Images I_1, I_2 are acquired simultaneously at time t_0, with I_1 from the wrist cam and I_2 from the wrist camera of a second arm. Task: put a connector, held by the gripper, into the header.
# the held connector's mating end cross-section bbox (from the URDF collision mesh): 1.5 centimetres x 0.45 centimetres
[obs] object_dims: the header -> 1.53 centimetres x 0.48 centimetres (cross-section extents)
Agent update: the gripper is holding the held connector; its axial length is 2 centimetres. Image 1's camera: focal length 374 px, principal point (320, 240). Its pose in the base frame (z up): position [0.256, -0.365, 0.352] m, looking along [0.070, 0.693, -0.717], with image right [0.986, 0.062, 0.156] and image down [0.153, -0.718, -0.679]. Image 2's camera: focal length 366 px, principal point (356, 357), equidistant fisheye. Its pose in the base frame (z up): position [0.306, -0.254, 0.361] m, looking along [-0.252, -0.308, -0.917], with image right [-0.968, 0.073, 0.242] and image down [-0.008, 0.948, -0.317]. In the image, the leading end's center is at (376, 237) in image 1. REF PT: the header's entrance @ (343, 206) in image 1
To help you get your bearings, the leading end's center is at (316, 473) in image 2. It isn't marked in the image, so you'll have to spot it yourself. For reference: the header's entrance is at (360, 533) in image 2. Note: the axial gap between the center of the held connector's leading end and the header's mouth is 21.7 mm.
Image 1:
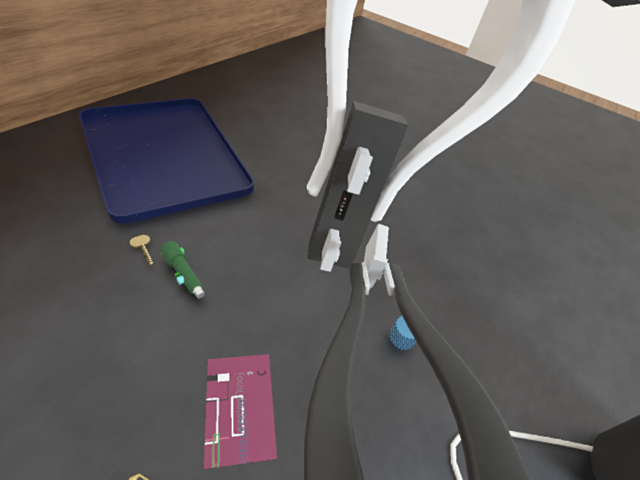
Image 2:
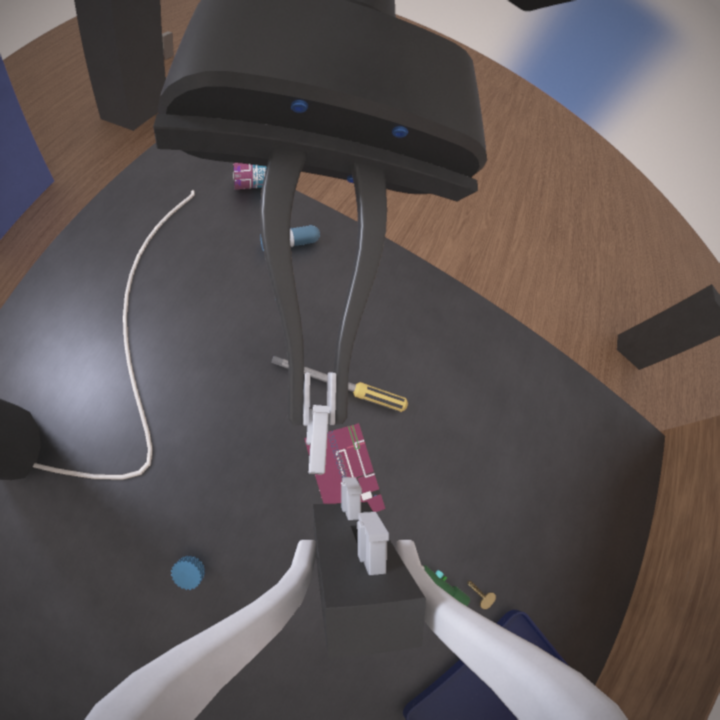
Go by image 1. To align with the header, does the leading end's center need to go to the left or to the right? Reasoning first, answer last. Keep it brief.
Leading end at (376, 237), header at (343, 206)
Gap along the axis ≈ 21.7 mm
Pushed straight in, it lands at (371, 213)
Its miss has a component of 27.4 px to the right
Scale that way ≈ 2.16 px/mm
Offset = 27.4 / 2.16 = 12.7 mm
Answer: left
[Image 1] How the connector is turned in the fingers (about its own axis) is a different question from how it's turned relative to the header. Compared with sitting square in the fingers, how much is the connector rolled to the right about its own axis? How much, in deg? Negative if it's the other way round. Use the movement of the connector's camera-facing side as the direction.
14
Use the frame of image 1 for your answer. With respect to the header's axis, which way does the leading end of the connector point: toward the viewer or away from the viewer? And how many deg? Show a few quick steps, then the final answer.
Leading end at (376, 237)
20 mm back along its center line: (372, 273)
If it were straight, that would be at (382, 265)
The difference has a component of 8.4 px away from the viewer
At about 2.13 px/mm, that's 8.4 / 2.13 = 3.9 mm
Its back end leans asin(3.9 / 20) = 11° that way, so its leading end points toward the viewer
Answer: toward, 11°
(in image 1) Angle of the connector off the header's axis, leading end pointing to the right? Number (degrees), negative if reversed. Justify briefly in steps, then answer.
Leading end at (376, 237)
20 mm back along its center line: (372, 273)
If it were straight, that would be at (382, 265)
The difference has a component of 10.8 px to the left
At about 2.68 px/mm, that's 10.8 / 2.68 = 4.0 mm
Its back end leans asin(4.0 / 20) = 12° that way, so its leading end points to the right
Answer: 12
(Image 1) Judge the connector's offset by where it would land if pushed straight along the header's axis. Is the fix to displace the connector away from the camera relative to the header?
No
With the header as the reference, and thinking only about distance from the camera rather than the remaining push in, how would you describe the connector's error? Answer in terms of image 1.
Further from the camera than the target
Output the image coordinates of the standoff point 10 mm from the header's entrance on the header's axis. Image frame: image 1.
(343, 216)
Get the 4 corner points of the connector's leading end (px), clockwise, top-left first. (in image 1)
(378, 223), (388, 226), (375, 250), (365, 246)
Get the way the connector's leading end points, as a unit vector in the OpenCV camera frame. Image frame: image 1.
[0.18, -0.70, 0.69]
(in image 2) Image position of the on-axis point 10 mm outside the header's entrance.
(360, 505)
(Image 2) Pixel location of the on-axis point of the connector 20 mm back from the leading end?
(320, 412)
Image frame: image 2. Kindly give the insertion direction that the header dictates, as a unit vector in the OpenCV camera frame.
[0.01, 1.00, -0.07]
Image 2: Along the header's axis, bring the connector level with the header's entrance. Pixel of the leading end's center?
(318, 536)
